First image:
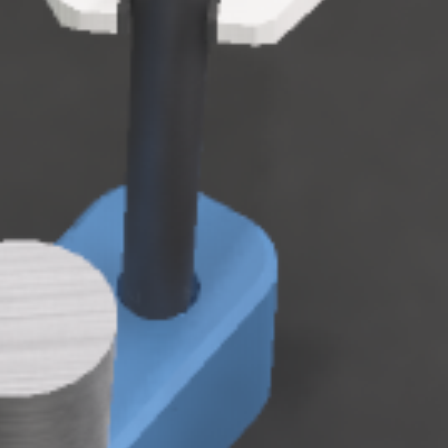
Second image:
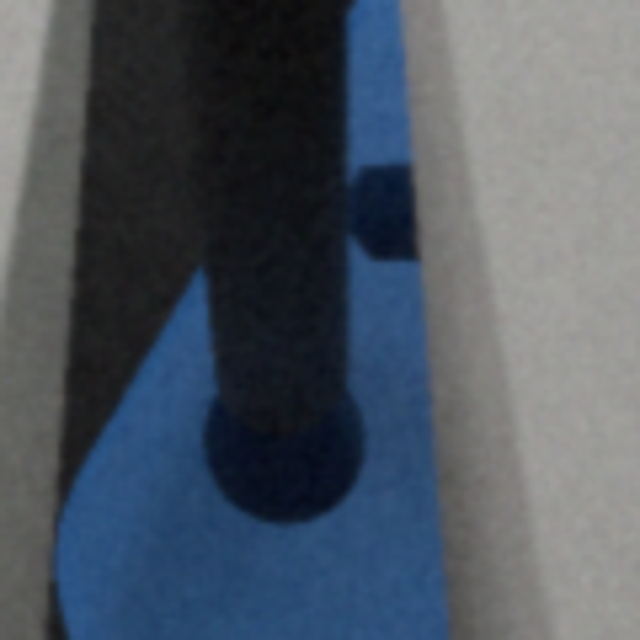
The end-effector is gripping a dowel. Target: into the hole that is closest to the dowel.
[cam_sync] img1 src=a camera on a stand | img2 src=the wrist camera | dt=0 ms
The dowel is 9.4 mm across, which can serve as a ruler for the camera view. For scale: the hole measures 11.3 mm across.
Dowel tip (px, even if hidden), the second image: (281, 373)
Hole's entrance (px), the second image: (284, 437)
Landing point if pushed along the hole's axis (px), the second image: (281, 388)
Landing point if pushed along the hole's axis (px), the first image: (156, 306)
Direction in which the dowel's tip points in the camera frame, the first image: [0.04, 0.53, 0.85]
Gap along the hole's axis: 2 mm

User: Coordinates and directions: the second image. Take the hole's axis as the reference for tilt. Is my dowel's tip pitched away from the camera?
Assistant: No.
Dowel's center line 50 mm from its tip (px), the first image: (169, 47)
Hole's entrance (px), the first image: (158, 287)

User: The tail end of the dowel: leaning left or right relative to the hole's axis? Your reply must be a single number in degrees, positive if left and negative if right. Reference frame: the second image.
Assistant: 2

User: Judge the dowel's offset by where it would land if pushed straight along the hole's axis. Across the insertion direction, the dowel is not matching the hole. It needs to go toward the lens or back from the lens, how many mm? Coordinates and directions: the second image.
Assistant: Toward the lens, 3 mm.
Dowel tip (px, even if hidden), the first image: (156, 296)
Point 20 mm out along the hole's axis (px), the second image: (286, 291)
